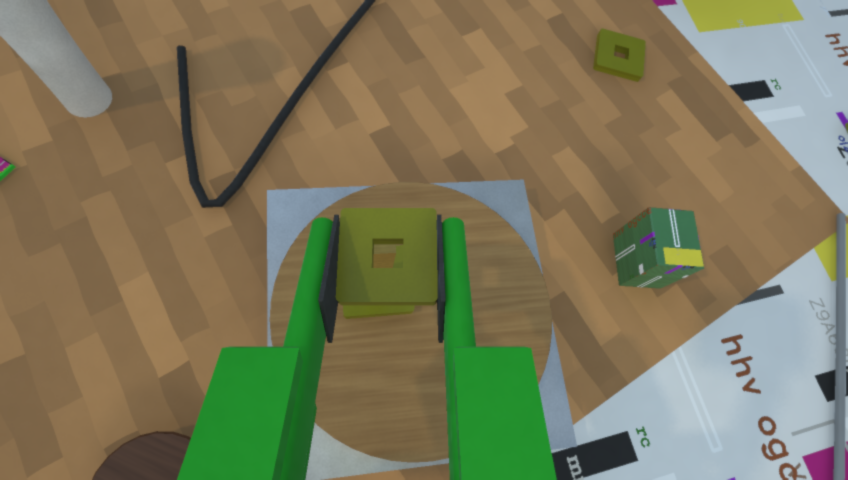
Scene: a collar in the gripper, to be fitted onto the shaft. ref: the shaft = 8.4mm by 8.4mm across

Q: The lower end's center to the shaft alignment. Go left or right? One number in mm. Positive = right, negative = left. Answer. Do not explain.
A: -2.8
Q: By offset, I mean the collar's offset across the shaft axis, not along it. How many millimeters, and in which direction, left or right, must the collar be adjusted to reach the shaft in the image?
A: 2.8 mm, left
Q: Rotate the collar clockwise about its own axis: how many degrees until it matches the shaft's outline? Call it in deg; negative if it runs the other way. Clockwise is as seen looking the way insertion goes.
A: -6
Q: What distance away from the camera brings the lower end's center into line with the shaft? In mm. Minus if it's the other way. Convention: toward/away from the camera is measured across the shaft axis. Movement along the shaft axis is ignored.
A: 9.5
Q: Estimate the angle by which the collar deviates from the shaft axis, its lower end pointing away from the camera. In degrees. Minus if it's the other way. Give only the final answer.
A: 2
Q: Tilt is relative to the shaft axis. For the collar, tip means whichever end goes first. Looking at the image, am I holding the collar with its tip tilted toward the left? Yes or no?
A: No
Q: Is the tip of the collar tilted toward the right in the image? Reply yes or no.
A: yes
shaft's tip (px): (382, 241)
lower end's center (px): (388, 258)
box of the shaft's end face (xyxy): [369, 229, 396, 254]
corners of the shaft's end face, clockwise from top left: (369, 230), (394, 229), (396, 252), (370, 254)
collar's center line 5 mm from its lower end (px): (387, 253)
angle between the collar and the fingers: 63°
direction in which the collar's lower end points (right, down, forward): [0.00, 0.33, 0.94]
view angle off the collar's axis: 18°
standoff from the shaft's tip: 11.5 mm
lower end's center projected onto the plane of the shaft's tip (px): (386, 269)
